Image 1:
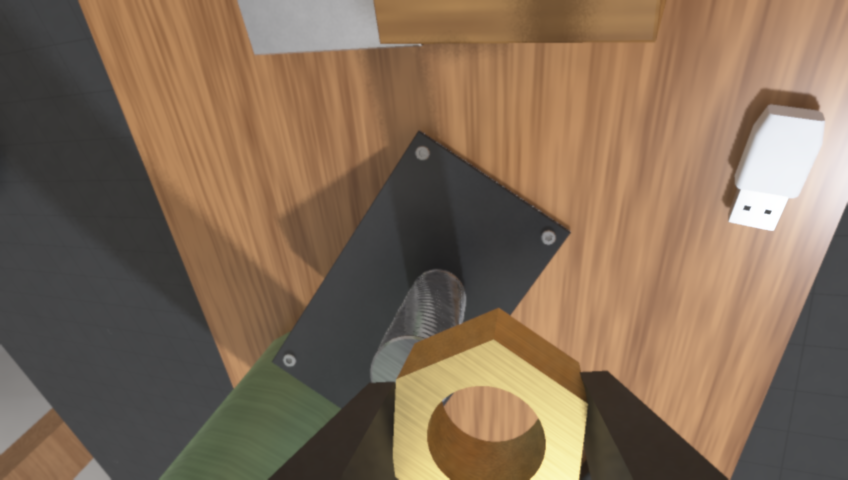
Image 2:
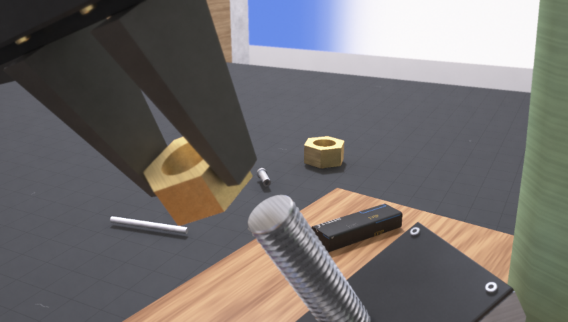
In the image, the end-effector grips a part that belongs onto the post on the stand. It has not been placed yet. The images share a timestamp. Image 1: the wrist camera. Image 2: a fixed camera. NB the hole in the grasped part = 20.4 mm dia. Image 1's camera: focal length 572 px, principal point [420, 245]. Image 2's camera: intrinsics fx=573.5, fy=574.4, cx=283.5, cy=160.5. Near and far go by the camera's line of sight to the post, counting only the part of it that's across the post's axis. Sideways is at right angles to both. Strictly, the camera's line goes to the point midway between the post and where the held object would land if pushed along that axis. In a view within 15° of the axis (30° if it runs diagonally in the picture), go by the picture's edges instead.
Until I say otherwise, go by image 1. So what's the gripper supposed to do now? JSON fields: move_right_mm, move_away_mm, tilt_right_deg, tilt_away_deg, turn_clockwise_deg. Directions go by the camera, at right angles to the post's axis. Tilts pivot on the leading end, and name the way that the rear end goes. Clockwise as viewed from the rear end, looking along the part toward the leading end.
{"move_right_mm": -17.6, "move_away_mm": 6.0, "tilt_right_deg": 3, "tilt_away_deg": -3, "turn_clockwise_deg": 0}
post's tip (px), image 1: [410, 376]
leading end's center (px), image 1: [491, 395]
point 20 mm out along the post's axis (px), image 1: [397, 416]
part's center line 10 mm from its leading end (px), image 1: [488, 420]
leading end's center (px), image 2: [208, 191]
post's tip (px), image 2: [269, 212]
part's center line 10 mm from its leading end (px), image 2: [195, 171]
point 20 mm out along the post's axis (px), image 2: [241, 173]
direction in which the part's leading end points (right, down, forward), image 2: [0.41, 0.76, 0.51]
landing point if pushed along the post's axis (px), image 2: [230, 218]
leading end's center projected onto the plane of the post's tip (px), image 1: [491, 366]
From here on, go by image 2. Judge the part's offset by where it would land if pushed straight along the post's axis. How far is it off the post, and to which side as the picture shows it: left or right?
13.2 mm to the left
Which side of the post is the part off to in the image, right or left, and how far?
Left, 13.2 mm
